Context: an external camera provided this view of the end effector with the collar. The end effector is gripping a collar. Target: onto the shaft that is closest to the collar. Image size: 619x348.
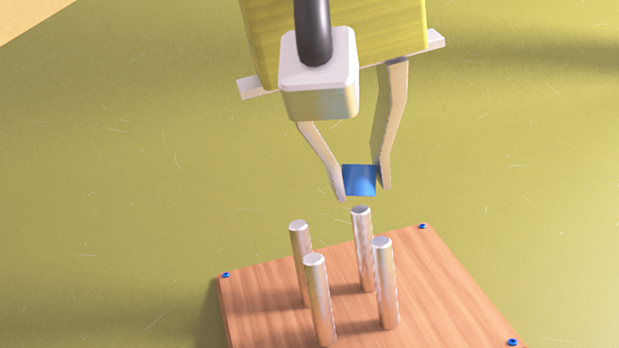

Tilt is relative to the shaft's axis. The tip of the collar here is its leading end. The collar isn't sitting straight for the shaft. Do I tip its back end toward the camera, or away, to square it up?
Toward
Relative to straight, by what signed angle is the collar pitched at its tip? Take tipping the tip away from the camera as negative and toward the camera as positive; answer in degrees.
+28°
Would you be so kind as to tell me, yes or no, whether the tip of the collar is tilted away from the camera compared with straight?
No
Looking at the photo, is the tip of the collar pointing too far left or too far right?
It's pointing too far left.
